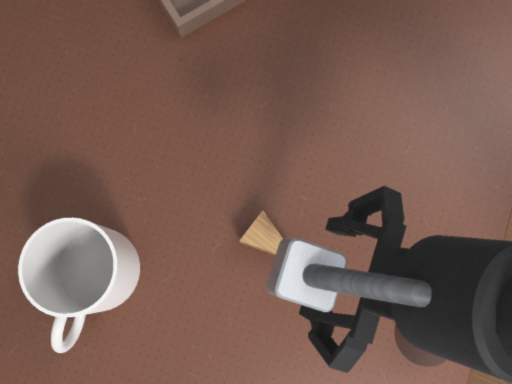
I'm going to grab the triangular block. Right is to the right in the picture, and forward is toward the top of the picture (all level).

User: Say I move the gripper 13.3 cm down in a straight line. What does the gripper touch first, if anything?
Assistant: The table
